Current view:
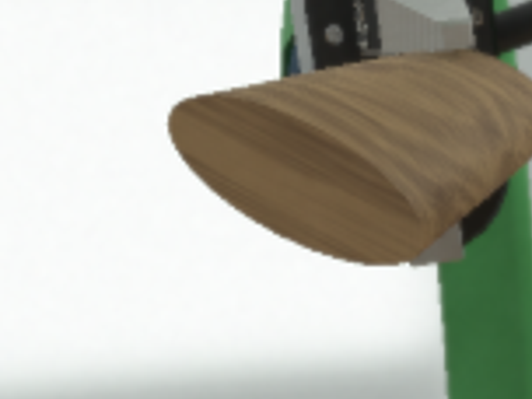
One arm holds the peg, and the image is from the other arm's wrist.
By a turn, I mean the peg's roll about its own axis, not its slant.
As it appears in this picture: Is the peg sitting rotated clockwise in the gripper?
yes

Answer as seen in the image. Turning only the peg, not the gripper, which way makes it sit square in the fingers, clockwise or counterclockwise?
counterclockwise

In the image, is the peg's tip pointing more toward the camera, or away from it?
toward

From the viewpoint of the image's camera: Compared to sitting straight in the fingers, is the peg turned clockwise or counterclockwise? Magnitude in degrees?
clockwise, 31.4°
